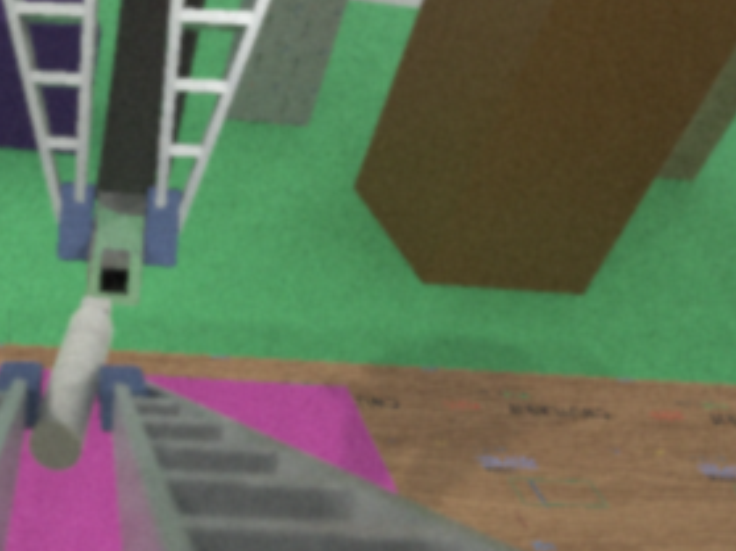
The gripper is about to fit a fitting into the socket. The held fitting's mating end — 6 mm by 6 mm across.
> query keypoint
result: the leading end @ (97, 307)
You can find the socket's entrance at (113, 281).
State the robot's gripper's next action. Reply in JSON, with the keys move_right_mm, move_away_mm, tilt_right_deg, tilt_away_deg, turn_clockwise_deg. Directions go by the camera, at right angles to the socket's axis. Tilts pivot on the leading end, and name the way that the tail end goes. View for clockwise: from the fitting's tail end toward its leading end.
{"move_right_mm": 2.9, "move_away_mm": -0.7, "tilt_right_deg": 5, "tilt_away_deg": 2, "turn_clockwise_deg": 0}
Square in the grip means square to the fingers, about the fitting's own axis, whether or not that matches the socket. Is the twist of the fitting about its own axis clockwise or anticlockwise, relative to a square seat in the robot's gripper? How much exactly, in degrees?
Can't tell exactly from this view: somewhere between 18.0° clockwise and 10.0° anticlockwise. I'd look again from closer, or from another side.
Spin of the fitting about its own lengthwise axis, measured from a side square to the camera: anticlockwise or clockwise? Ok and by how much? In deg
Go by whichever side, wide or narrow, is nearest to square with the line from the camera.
Unclear from this view: probably between 5.0° clockwise and 23.0° anticlockwise. A closer look or another angle would help.
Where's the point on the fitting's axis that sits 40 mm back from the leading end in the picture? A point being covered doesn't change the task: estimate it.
(64, 413)
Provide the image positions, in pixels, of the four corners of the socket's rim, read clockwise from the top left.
(99, 266), (129, 269), (127, 294), (98, 292)
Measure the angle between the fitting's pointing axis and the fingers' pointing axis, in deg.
21.2°
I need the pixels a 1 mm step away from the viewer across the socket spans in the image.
3.8
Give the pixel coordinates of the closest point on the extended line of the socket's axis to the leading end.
(111, 306)
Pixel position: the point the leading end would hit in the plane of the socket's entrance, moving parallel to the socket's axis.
(101, 282)
